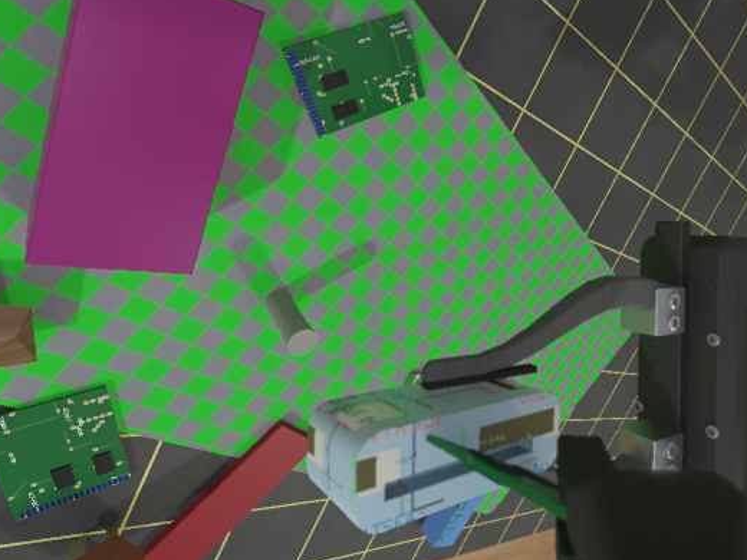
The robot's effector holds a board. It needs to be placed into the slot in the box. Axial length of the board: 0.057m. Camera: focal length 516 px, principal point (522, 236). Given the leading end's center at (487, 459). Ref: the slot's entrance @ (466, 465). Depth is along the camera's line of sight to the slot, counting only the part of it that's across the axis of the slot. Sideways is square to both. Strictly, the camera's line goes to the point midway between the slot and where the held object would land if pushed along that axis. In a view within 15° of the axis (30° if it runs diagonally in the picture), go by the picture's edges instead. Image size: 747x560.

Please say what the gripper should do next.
Turn the board 28.6 degrees counterclockwise, as seen from its rear end. Shift the board 4 mm toward the bottom of the picture and 5 mm to the near side. Then push it straight in.
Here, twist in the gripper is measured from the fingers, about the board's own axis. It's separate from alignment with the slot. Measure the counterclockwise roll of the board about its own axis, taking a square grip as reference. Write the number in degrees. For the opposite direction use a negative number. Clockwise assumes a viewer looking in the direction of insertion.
-28.6
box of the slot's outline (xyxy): [383, 436, 532, 502]
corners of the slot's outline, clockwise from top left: (384, 483), (532, 436), (532, 451), (383, 502)
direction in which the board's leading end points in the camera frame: [-0.66, 0.00, 0.75]
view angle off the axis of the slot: 41.7 degrees
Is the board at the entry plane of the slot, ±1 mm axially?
yes
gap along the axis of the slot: 0 mm
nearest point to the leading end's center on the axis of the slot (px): (467, 465)
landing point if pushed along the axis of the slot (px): (487, 458)
